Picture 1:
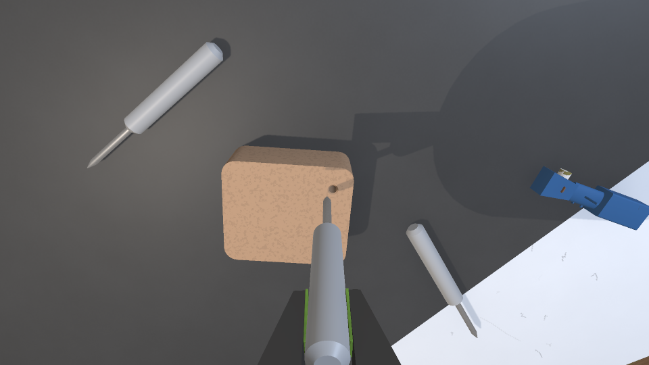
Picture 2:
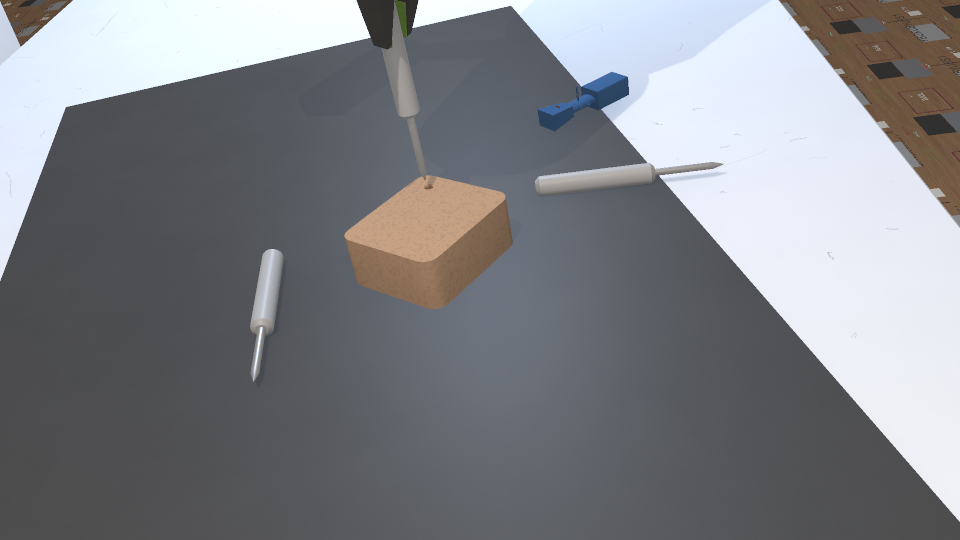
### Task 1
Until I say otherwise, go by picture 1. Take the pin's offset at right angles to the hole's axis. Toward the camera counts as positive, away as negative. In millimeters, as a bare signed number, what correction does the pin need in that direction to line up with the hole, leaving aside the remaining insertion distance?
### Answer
1

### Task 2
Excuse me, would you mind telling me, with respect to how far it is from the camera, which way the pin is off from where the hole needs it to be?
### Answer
Too far from the camera

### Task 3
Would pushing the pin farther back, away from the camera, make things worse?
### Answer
Yes

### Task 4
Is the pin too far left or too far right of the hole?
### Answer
left
